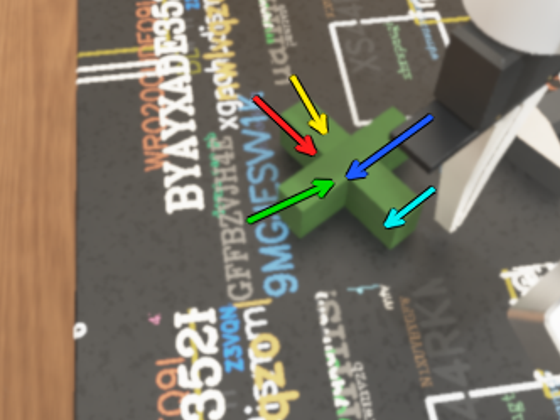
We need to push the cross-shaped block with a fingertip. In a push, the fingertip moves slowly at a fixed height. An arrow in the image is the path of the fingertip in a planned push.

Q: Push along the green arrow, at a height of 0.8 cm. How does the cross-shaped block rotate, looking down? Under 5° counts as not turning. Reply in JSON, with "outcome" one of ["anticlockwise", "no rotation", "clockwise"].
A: {"outcome": "no rotation"}

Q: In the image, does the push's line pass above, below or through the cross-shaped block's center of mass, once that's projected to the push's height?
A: Through it
